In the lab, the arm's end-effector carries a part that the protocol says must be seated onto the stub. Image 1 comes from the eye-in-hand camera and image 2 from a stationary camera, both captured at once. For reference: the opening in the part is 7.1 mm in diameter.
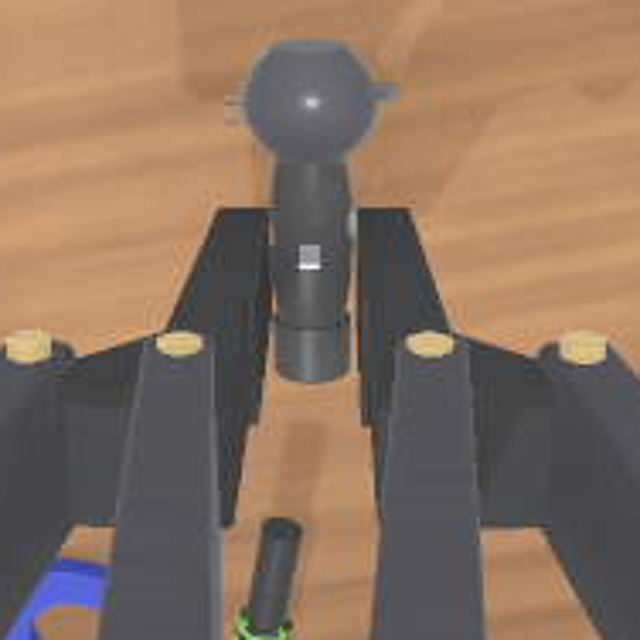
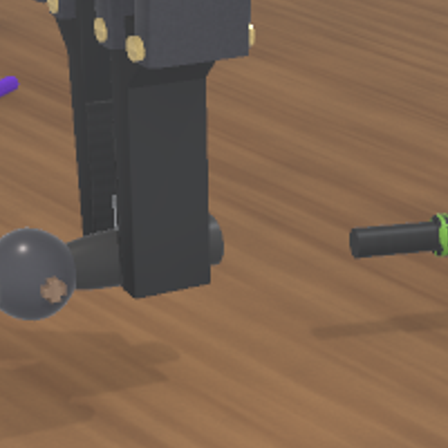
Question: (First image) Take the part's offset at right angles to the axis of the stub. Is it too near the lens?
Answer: Yes

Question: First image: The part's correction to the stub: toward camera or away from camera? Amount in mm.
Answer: Away from camera, 4 mm.

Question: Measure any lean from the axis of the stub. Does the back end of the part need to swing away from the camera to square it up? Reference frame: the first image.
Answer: No

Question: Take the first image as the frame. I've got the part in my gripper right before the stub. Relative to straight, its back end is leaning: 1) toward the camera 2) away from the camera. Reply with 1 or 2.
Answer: 2

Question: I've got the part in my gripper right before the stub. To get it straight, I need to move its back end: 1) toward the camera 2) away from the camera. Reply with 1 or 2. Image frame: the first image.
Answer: 1

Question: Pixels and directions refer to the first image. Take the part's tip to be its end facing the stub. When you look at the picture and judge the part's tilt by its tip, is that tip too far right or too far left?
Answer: The tip is too far right.

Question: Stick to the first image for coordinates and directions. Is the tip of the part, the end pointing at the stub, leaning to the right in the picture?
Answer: Yes
